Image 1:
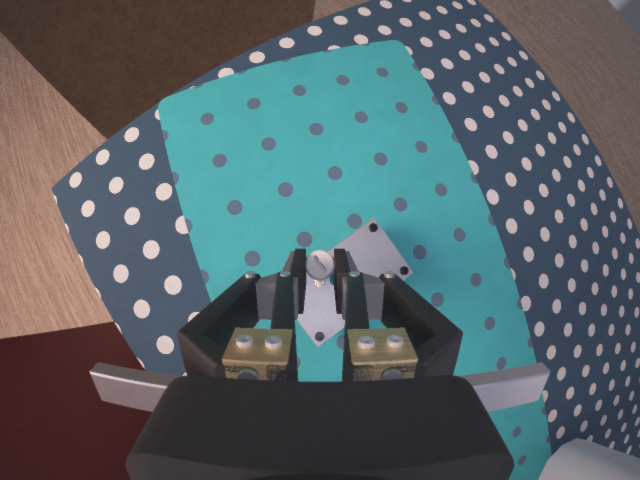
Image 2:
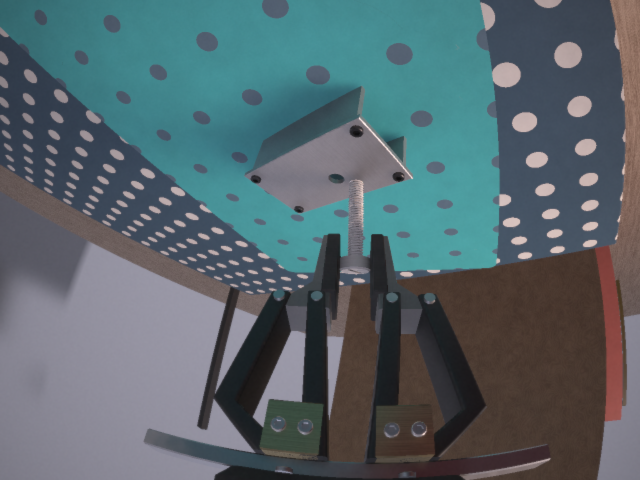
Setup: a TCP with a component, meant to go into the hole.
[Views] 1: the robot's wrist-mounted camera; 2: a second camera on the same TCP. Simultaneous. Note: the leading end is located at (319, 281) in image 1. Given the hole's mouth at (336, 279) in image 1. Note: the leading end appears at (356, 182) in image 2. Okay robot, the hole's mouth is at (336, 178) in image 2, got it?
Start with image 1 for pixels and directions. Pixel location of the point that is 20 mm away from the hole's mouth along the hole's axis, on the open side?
(341, 278)
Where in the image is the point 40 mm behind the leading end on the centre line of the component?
(319, 267)
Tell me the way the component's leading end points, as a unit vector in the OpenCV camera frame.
[0.00, 0.31, 0.95]
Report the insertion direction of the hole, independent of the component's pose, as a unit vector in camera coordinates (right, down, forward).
[-0.11, 0.15, 0.98]
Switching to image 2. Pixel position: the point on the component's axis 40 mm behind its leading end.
(355, 255)
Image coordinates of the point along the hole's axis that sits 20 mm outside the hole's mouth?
(330, 209)
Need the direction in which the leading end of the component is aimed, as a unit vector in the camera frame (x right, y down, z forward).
[0.05, -0.96, 0.29]
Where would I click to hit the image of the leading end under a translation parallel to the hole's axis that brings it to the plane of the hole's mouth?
(356, 179)
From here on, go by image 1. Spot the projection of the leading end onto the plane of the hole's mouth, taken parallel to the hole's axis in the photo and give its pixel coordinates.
(319, 281)
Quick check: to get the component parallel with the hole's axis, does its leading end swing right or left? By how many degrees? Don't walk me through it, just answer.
Left, 6.4°
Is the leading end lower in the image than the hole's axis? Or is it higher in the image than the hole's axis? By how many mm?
Lower, 1.4 mm
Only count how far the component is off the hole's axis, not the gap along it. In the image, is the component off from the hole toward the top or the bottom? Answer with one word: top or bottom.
bottom
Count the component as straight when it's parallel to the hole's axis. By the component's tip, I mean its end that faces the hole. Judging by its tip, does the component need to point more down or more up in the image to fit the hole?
up
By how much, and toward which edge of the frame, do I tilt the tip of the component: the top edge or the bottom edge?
9.5° toward the top edge
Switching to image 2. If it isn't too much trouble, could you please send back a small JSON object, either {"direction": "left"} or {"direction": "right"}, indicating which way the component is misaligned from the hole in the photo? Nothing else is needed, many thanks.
{"direction": "right"}
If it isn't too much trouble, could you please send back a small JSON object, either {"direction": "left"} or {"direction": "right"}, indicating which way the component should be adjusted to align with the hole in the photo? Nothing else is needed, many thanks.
{"direction": "left"}
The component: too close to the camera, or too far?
Too close
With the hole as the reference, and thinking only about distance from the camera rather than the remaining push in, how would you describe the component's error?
Closer to the camera than the target
